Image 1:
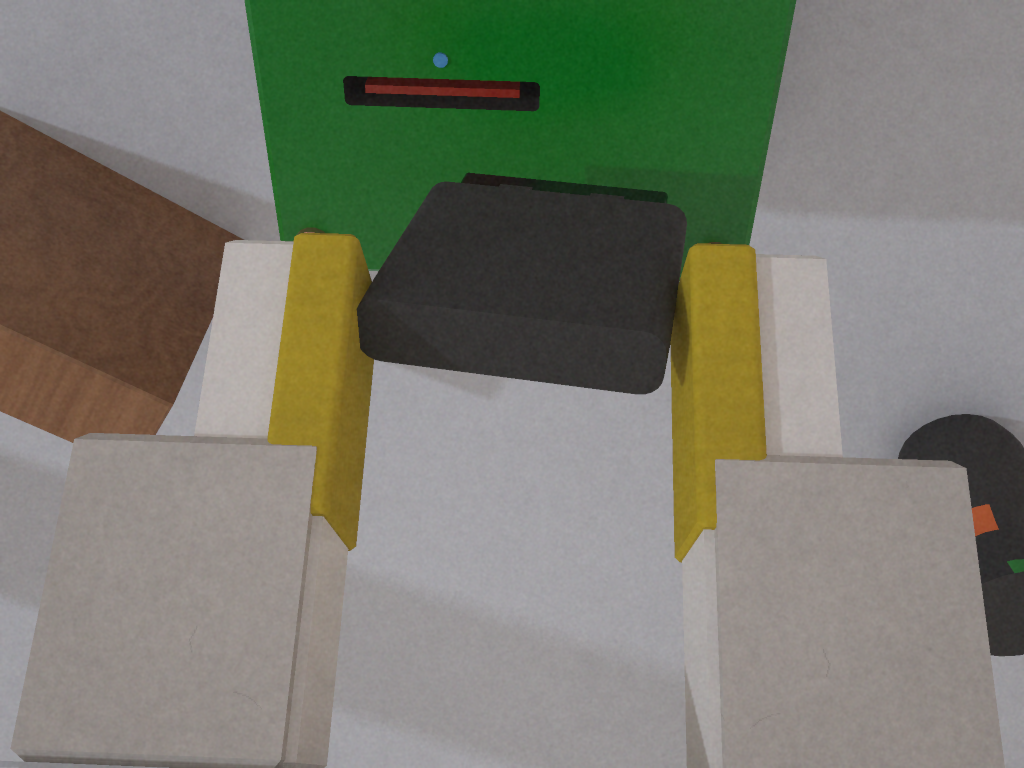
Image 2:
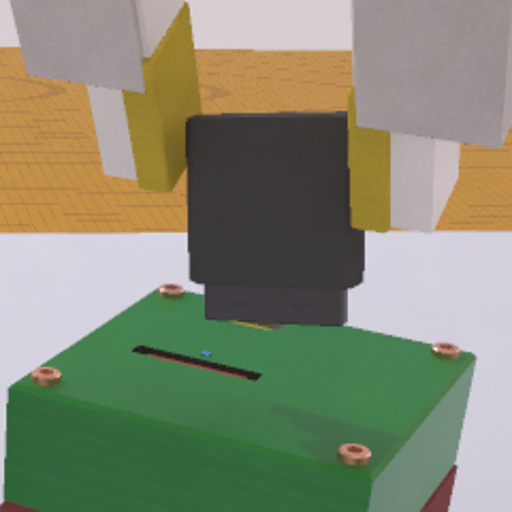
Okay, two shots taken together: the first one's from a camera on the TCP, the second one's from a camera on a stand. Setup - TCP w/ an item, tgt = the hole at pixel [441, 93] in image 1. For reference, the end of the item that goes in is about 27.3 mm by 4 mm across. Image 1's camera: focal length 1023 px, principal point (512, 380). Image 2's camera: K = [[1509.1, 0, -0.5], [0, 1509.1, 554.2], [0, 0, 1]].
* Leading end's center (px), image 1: (564, 195)
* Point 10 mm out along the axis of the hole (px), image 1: (434, 125)
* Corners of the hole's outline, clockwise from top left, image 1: (342, 75), (540, 82), (539, 111), (345, 105)
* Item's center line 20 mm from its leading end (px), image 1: (537, 265)
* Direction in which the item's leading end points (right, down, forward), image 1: [0.20, -0.56, 0.80]
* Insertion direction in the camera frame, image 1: [0.04, -0.64, 0.77]
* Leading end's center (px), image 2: (274, 321)
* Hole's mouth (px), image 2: (196, 362)
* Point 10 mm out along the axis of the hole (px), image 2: (200, 315)
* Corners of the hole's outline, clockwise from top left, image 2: (130, 351), (139, 344), (263, 374), (255, 381)
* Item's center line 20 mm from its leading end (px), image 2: (274, 214)
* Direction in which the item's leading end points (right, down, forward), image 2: [0.07, 0.93, 0.36]
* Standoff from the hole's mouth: 15.0 mm
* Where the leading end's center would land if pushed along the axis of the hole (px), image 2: (265, 393)
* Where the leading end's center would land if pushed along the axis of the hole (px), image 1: (564, 143)

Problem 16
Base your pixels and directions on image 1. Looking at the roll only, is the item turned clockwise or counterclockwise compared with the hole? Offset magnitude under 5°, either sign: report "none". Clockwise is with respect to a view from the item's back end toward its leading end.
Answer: none

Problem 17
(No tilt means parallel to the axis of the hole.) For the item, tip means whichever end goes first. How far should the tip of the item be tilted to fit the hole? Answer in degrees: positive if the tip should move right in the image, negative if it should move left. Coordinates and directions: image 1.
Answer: -10°

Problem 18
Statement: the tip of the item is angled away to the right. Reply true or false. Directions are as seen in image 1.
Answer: true

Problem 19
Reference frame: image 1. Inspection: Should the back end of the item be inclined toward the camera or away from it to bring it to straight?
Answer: The back end should be inclined 4° away from the camera.

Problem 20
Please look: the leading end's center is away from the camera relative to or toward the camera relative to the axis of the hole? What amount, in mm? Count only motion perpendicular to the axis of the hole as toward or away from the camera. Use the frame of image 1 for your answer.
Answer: 5.4 mm away

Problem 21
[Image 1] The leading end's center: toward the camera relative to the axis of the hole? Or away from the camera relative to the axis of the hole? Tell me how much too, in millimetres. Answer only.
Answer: 5.4 mm away

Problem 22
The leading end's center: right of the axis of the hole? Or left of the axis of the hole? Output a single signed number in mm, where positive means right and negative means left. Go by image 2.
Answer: 14.2
